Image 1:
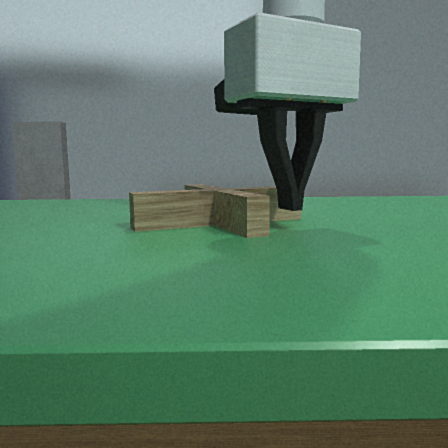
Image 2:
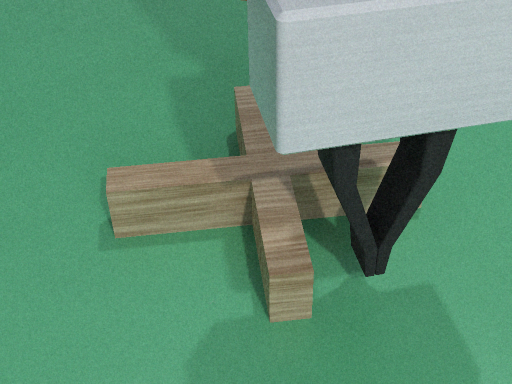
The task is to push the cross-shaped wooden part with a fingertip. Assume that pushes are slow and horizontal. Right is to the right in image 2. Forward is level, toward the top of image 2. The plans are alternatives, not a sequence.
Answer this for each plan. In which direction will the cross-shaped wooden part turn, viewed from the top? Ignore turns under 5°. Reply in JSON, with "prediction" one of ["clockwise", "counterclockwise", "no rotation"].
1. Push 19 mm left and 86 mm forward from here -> {"prediction": "counterclockwise"}
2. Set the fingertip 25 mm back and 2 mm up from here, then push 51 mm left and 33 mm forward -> {"prediction": "clockwise"}
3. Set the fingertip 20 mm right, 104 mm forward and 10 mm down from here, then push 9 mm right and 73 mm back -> {"prediction": "clockwise"}
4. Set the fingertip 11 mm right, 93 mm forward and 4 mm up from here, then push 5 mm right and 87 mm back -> {"prediction": "clockwise"}
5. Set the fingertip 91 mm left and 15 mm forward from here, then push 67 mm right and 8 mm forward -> {"prediction": "counterclockwise"}
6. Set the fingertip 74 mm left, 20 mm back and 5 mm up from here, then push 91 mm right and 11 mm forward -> {"prediction": "counterclockwise"}
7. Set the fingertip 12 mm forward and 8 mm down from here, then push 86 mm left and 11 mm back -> {"prediction": "clockwise"}
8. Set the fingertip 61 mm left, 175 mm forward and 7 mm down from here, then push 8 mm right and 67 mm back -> {"prediction": "no rotation"}
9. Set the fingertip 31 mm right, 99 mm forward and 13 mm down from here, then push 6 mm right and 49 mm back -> {"prediction": "clockwise"}
